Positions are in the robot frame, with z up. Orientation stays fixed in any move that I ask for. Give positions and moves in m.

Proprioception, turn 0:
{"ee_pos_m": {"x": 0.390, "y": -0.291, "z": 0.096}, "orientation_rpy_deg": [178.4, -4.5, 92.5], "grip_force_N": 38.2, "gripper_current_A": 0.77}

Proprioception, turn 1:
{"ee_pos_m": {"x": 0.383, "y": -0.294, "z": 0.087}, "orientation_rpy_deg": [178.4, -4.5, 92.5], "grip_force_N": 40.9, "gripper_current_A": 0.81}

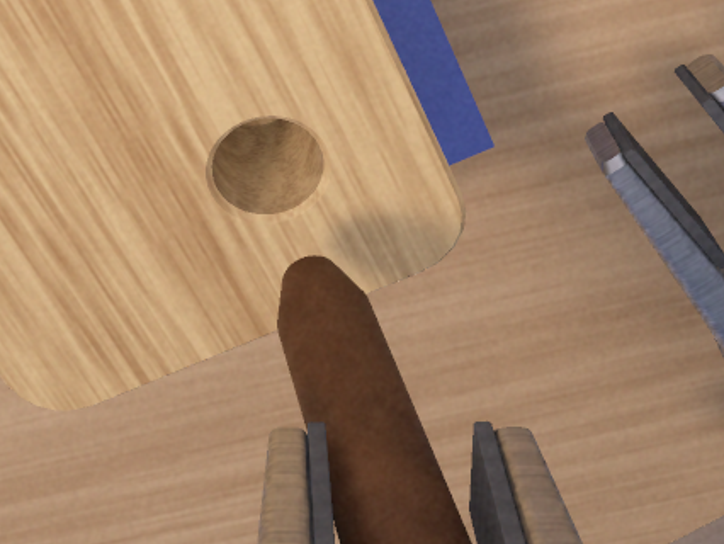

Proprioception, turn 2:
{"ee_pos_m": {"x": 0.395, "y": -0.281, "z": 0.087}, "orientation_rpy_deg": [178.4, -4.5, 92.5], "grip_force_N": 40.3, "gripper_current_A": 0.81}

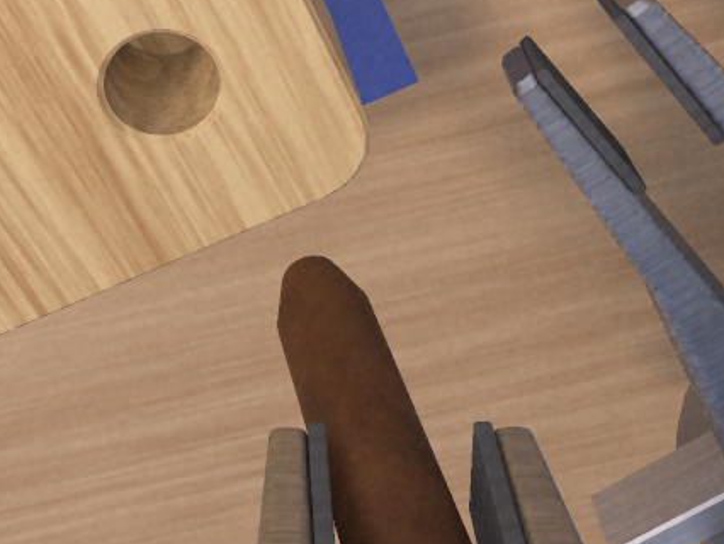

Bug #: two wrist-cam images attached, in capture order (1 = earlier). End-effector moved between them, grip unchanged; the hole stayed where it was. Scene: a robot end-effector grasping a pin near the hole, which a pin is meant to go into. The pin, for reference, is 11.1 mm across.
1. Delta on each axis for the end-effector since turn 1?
{"x": 0.012, "y": 0.013, "z": 0.000}

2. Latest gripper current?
0.81 A
